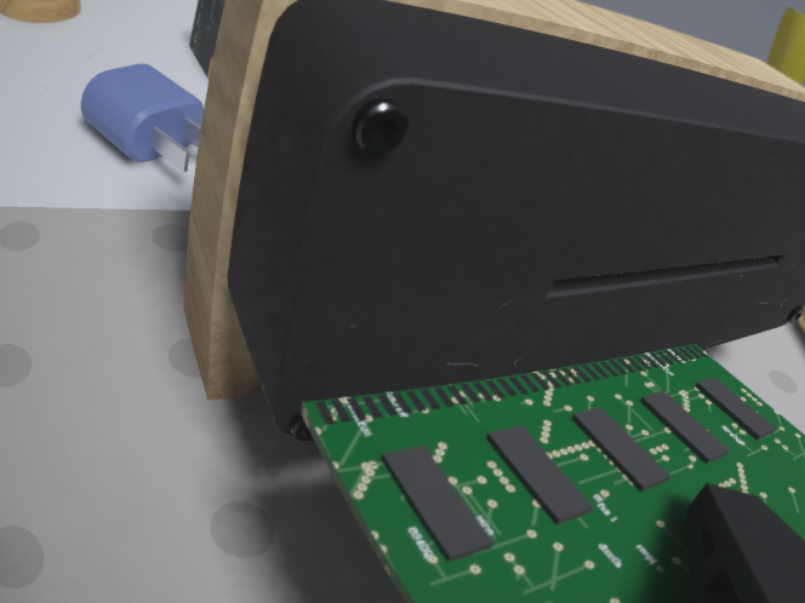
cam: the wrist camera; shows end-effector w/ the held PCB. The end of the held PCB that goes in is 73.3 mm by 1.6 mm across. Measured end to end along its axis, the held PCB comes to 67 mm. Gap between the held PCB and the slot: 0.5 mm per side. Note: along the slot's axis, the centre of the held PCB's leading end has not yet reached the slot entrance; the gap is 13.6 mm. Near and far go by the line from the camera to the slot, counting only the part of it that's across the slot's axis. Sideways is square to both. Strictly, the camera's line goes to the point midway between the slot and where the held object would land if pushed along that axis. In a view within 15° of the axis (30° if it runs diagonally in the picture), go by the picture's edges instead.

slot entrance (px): (691, 272)
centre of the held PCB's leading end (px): (544, 373)
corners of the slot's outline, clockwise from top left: (558, 282), (782, 256), (777, 264), (553, 294)
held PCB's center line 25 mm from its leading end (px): (659, 494)
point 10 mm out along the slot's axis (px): (725, 303)
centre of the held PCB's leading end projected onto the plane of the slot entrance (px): (496, 312)
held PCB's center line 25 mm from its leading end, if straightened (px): (652, 504)
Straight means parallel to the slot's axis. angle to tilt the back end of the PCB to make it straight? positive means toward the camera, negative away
-3°
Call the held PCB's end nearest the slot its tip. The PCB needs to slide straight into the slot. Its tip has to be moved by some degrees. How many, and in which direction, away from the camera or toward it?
3 degrees, toward the camera.
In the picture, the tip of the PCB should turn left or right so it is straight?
right
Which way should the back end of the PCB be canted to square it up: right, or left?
It should be canted left.
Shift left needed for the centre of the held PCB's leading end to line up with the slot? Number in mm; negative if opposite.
-29.9
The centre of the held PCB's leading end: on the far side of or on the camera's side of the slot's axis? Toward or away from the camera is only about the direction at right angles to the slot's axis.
camera's side
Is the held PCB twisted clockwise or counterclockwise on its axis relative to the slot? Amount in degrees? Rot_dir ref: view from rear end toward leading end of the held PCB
clockwise, 3°
